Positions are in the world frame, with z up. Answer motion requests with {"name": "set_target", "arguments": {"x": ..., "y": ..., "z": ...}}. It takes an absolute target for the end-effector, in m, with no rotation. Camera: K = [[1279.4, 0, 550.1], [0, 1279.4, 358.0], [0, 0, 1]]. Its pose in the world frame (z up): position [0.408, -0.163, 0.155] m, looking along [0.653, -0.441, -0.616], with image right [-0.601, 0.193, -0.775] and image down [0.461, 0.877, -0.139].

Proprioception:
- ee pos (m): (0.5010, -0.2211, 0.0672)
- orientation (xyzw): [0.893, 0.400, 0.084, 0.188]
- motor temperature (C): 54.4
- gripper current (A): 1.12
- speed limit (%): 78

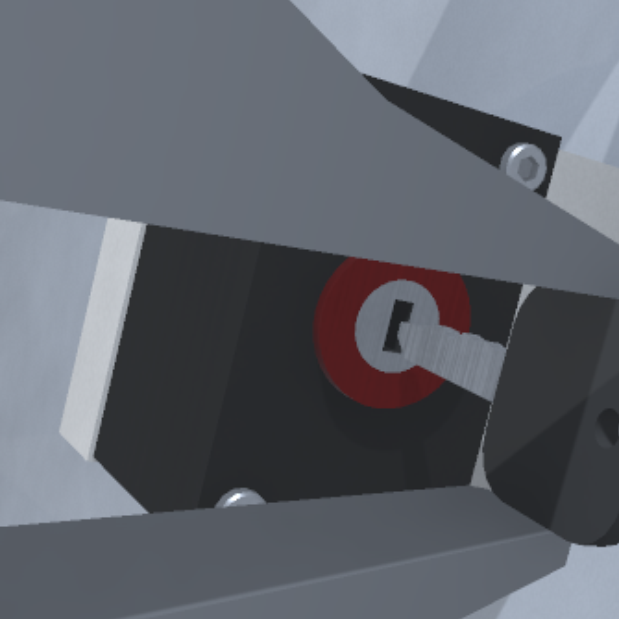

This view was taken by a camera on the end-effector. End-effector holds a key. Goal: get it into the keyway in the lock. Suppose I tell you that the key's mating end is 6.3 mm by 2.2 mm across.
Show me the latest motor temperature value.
54.4 C
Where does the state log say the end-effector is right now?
(0.5010, -0.2211, 0.0672)
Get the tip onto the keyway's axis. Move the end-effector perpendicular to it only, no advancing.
{"name": "set_target", "arguments": {"x": 0.5010, "y": -0.2211, "z": 0.0673}}
